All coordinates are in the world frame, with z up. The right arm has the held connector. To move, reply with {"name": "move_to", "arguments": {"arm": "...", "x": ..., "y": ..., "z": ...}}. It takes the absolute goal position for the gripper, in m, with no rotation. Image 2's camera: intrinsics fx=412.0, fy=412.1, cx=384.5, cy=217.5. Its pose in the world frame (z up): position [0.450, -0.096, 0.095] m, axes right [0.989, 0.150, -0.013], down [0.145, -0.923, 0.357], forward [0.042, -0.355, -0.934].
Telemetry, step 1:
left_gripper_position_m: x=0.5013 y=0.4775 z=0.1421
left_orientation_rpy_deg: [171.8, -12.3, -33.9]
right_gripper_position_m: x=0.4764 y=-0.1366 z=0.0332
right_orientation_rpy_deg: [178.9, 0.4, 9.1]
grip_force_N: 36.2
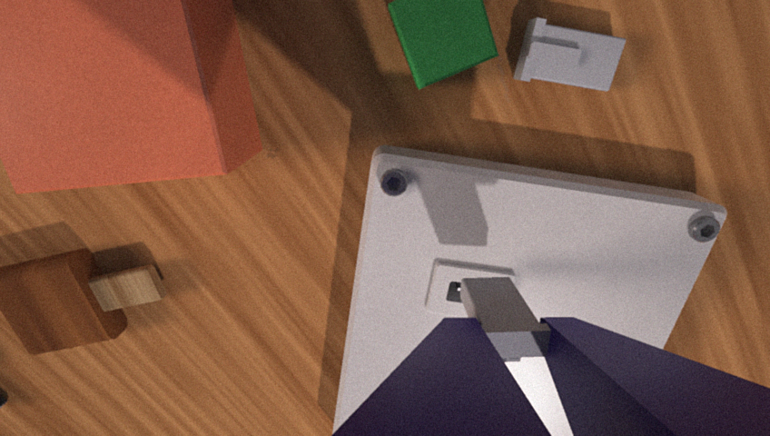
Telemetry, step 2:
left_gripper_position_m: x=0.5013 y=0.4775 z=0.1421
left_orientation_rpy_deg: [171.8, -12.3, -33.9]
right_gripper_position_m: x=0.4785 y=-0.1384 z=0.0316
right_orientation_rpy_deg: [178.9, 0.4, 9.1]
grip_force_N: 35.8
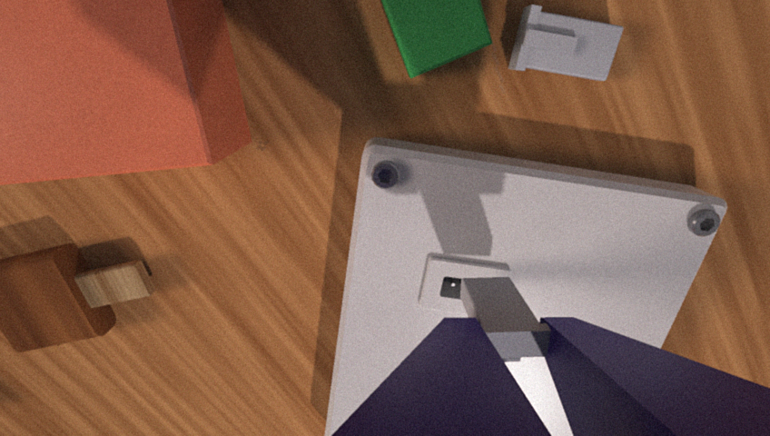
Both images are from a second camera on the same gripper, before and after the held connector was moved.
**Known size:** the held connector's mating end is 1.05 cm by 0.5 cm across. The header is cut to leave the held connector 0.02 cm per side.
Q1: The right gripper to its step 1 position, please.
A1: {"name": "move_to", "arguments": {"arm": "right", "x": 0.4764, "y": -0.1366, "z": 0.0332}}

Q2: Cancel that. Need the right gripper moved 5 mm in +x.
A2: {"name": "move_to", "arguments": {"arm": "right", "x": 0.4835, "y": -0.1384, "z": 0.0316}}

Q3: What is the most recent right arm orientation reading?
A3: [178.9, 0.4, 9.1]
